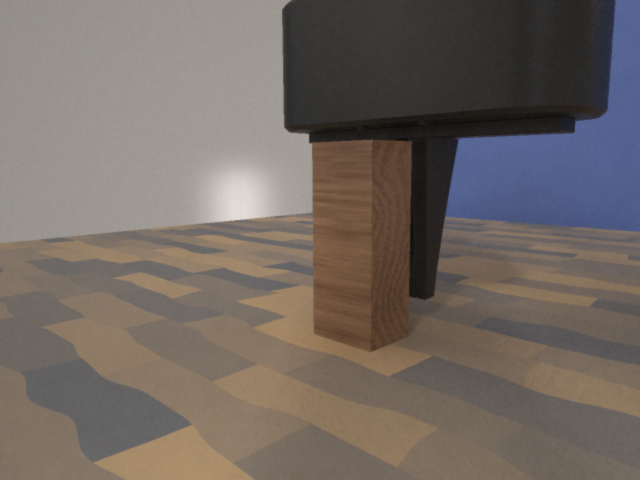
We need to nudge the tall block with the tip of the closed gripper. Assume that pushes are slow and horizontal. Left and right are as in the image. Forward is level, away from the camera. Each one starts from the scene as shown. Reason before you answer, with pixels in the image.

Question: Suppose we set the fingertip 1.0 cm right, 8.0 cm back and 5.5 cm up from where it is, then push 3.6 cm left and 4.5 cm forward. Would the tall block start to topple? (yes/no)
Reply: Center of mass: (360, 241)
Path: (494, 194) to (370, 188)
The push is 6.5 cm up, and the edge of the base is 1.7 cm past the center of mass.
Tipping takes table friction over about 0.3, and most tables have more.
Answer: yes

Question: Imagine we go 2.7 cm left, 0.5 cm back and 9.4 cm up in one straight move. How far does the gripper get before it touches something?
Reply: Path of the gripper's tip: (415, 296) to (362, 100)
Height above the table: 1.0 cm to 10.3 cm
Nothing is in the way.
Answer: All the way
